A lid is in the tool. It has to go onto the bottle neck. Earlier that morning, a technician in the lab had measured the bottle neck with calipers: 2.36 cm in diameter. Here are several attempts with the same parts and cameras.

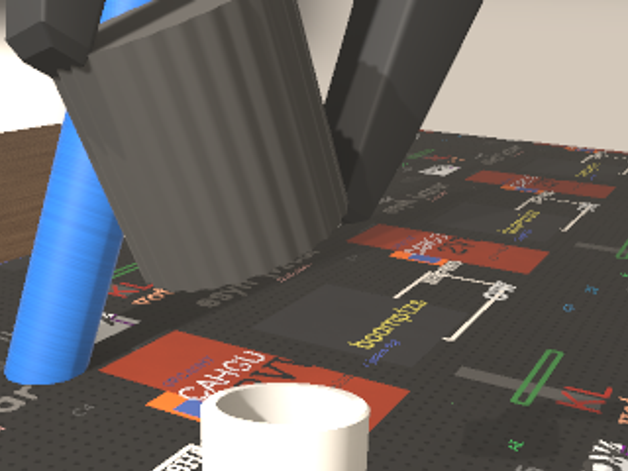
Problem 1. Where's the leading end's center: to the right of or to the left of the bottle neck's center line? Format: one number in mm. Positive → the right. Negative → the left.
-5.8
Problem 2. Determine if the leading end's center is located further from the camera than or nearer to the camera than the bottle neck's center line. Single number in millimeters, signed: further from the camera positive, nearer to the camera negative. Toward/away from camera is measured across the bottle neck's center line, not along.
3.8
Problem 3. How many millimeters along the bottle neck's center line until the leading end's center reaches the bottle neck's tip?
22.2 mm

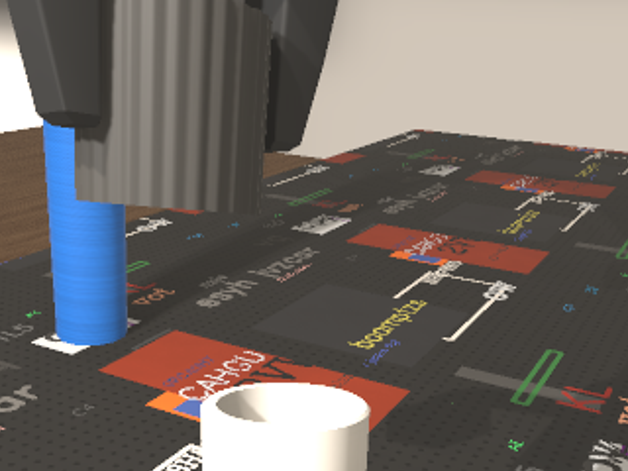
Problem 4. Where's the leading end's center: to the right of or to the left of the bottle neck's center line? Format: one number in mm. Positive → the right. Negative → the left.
-16.7
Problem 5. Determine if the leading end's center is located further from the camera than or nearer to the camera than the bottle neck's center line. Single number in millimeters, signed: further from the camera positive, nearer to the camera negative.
27.1
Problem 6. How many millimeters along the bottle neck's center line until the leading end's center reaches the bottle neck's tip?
24.6 mm

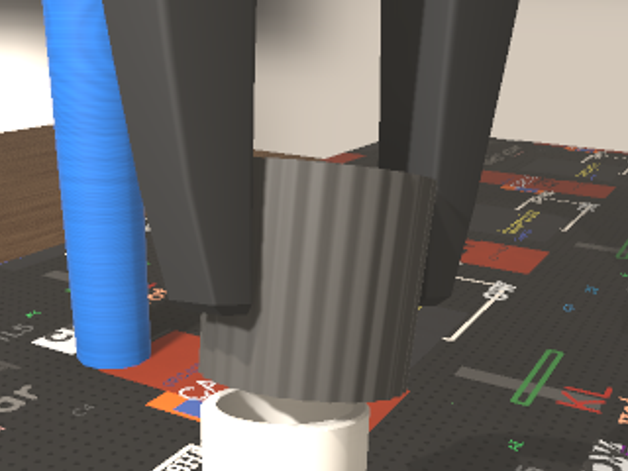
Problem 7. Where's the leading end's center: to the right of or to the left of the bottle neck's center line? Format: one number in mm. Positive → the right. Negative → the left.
2.3
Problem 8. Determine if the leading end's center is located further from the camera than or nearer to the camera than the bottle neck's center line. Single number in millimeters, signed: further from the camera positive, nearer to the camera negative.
1.2
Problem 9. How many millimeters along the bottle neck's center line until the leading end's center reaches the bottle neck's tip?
3.4 mm

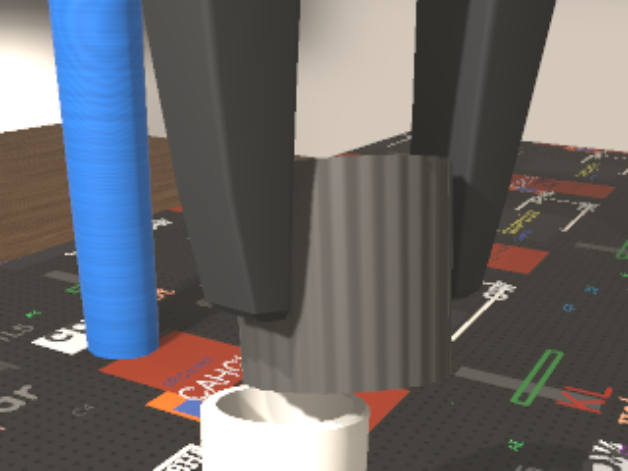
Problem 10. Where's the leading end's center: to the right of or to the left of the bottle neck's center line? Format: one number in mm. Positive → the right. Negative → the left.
8.3
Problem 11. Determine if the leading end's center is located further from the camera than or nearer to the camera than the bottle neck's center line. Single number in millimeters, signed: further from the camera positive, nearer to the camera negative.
2.4
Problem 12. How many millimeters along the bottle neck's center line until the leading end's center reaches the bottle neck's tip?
3.5 mm

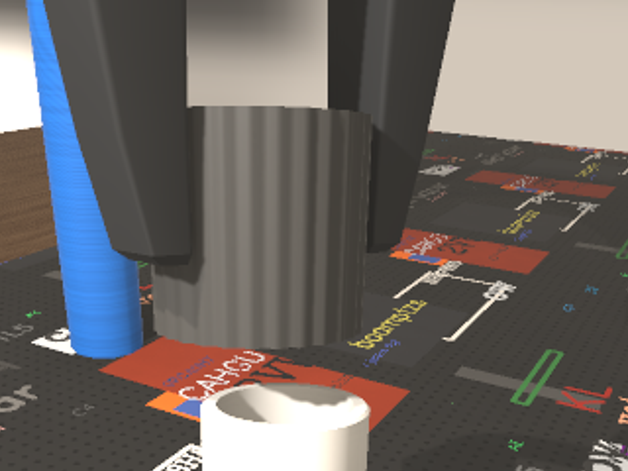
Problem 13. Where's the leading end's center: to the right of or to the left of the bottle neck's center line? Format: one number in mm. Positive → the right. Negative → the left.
-3.8
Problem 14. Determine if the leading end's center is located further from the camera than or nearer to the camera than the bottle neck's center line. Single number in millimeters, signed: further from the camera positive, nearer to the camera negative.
4.6
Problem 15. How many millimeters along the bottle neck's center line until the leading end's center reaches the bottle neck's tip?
9.7 mm

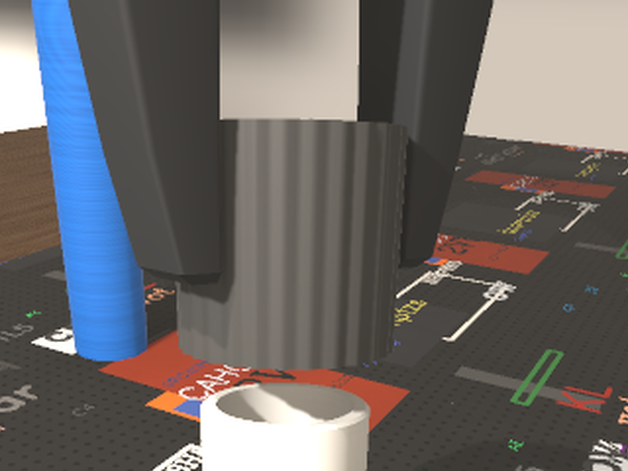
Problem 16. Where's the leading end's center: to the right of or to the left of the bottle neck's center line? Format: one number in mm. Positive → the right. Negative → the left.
0.0
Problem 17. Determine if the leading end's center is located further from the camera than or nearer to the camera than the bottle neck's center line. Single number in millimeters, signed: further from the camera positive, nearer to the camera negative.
0.0
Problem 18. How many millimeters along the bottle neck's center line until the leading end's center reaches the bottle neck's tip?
8.2 mm

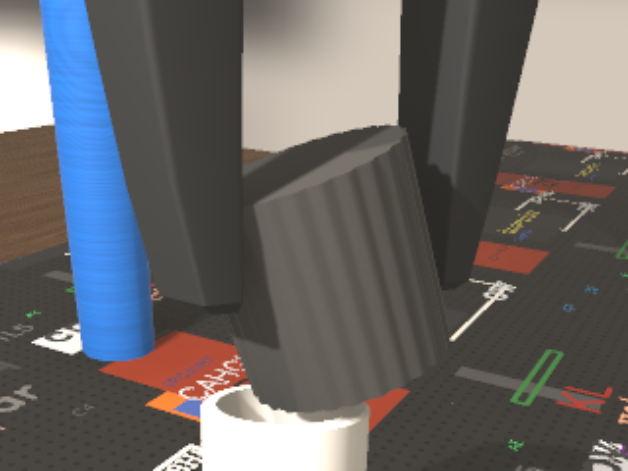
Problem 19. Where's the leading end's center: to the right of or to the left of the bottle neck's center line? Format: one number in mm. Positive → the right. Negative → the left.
8.8
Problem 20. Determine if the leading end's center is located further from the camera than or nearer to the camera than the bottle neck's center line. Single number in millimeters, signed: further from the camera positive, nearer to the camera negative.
4.9
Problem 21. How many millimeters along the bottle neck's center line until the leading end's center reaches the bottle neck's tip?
5.4 mm

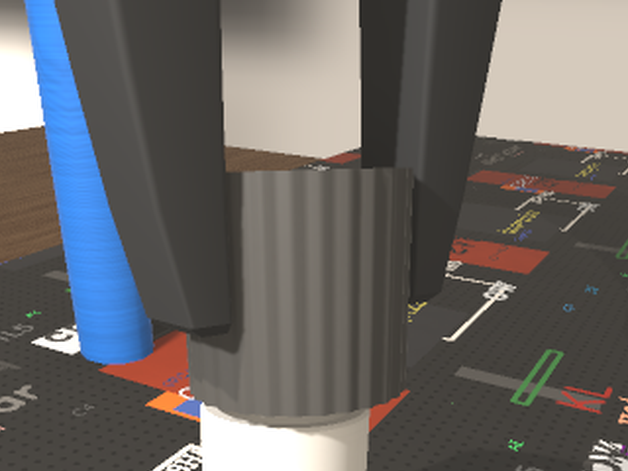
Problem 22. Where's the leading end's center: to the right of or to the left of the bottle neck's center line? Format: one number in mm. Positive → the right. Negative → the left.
1.6
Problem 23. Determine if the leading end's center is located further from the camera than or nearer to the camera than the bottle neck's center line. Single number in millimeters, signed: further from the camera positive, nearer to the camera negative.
-2.3
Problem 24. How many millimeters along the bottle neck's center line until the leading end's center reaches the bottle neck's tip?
3.2 mm
